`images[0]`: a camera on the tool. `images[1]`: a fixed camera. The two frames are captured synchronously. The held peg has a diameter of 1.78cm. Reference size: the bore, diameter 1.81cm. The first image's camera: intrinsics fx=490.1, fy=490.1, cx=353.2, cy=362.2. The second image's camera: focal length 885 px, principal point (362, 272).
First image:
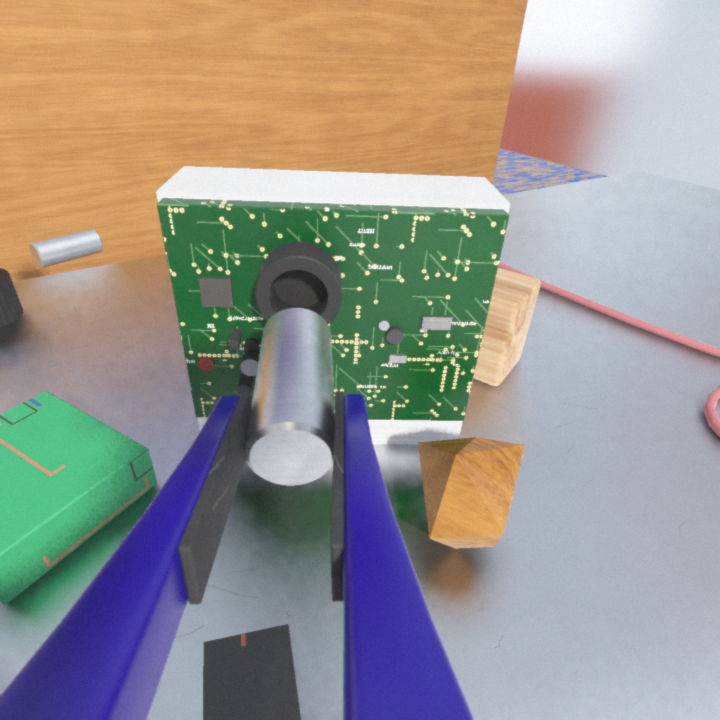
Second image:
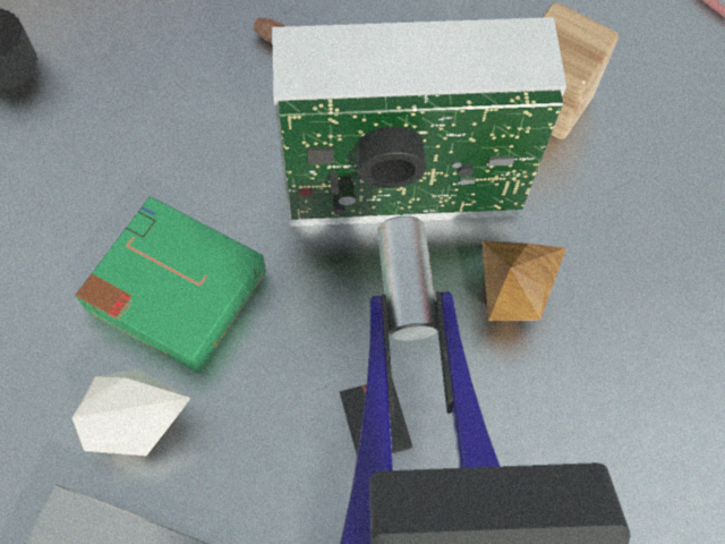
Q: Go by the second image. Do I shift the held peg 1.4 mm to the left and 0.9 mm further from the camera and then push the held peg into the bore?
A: Not yet. Tilt the held peg's back end 3° nearer to the camera, pivoting on its tip. Then make that move, and slide it straight in.
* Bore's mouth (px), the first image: (298, 297)
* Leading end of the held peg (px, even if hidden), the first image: (297, 335)
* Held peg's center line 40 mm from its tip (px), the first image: (291, 447)
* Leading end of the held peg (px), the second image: (400, 224)
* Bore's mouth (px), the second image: (392, 171)
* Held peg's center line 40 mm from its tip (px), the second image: (413, 325)
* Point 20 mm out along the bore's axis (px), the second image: (396, 217)
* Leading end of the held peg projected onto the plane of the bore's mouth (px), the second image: (396, 170)
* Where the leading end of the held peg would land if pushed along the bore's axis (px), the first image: (302, 294)
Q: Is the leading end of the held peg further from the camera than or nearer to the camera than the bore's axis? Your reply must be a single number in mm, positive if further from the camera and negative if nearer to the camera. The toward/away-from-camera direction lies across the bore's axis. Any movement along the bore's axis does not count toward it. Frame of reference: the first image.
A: -1.2
